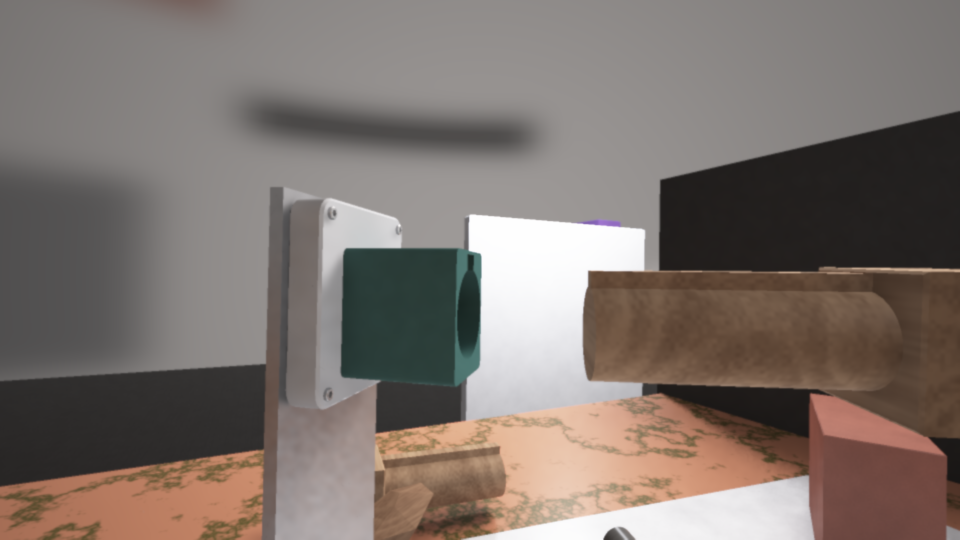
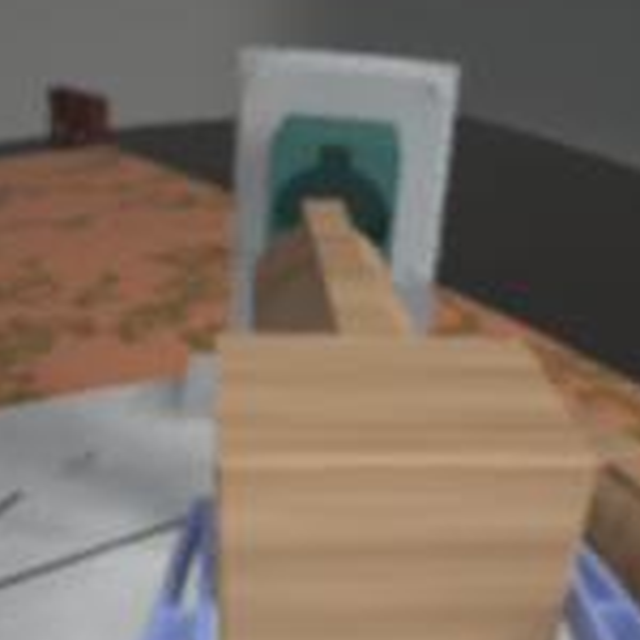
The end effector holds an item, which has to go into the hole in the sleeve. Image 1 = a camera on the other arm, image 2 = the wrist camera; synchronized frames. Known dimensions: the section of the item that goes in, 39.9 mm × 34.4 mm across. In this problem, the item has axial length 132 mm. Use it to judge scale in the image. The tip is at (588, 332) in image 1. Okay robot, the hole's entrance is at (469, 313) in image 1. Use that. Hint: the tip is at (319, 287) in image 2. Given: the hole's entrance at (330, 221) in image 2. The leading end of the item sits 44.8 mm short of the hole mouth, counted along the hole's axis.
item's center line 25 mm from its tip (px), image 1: (659, 334)
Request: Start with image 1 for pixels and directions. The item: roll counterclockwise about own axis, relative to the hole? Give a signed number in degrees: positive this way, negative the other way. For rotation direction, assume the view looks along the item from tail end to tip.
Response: 2
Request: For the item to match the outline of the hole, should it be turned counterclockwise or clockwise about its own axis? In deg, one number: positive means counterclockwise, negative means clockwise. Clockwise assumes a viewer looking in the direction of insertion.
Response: -2
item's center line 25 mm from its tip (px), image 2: (328, 322)
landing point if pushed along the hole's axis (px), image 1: (469, 327)
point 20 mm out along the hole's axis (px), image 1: (520, 315)
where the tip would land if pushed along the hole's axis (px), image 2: (328, 238)
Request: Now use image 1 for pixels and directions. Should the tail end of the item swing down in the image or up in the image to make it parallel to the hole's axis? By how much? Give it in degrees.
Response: 1 deg down
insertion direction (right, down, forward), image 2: [0.12, -0.58, 0.81]
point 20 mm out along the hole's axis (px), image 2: (326, 240)
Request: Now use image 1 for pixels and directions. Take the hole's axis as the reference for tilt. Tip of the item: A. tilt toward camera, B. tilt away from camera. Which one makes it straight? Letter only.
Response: B
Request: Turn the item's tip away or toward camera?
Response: away
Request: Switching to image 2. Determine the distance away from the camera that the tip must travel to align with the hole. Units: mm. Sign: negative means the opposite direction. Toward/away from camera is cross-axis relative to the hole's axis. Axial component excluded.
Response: -5.2
